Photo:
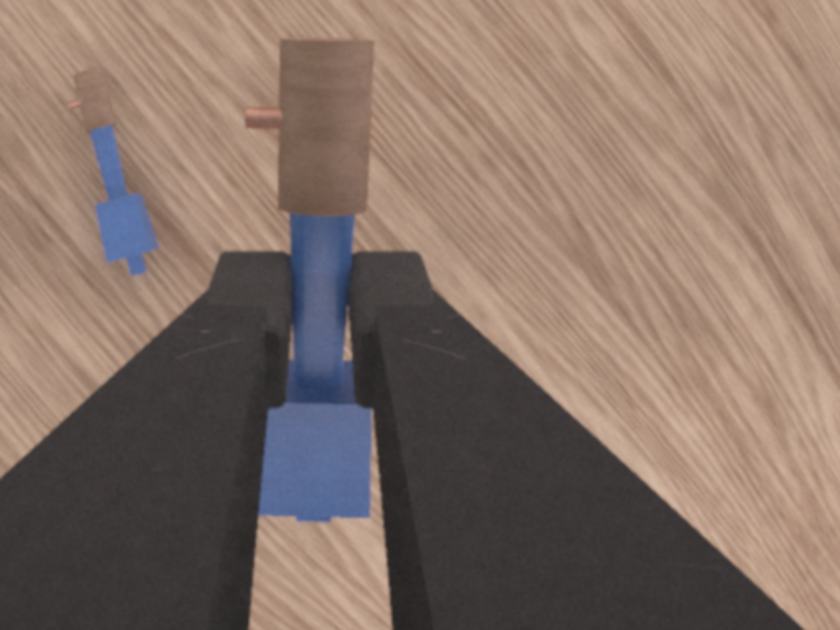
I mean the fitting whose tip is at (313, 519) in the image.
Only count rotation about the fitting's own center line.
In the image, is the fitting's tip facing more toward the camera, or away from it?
Away
